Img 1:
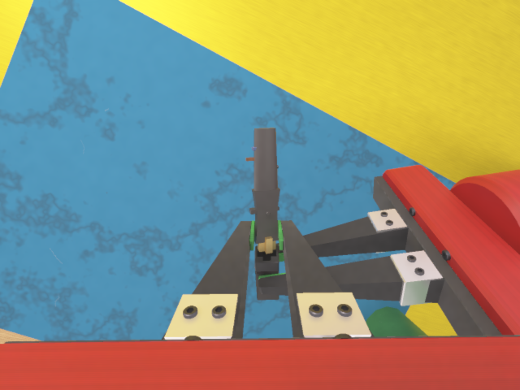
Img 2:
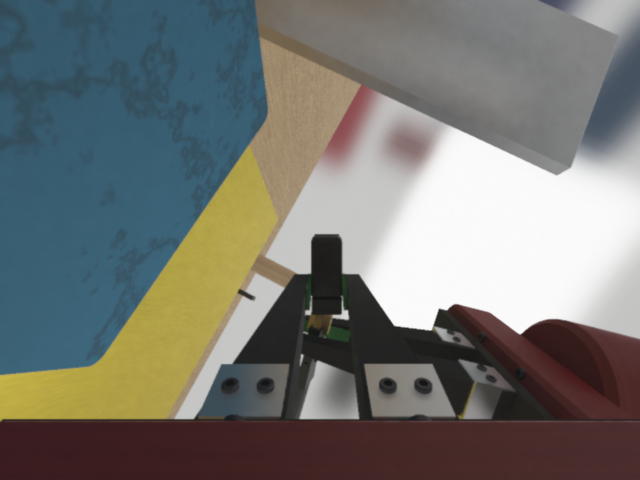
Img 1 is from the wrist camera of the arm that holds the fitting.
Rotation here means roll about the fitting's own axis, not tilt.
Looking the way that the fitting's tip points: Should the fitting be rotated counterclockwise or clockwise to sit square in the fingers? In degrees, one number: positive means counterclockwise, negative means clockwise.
-16.9
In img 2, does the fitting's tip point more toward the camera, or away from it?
toward
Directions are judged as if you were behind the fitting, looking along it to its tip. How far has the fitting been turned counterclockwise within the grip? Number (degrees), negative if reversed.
+16.9
